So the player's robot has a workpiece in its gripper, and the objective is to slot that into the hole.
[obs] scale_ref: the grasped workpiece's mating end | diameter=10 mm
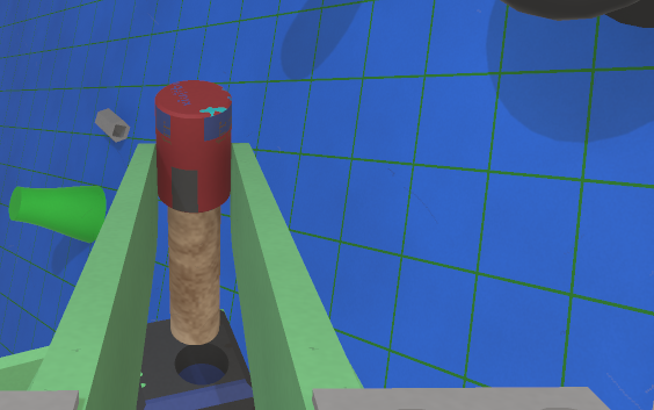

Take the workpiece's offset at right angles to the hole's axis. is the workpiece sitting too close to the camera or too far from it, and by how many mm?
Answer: too far from the camera, 0.6 mm
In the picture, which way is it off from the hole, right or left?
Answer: left
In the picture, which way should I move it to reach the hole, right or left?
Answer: right
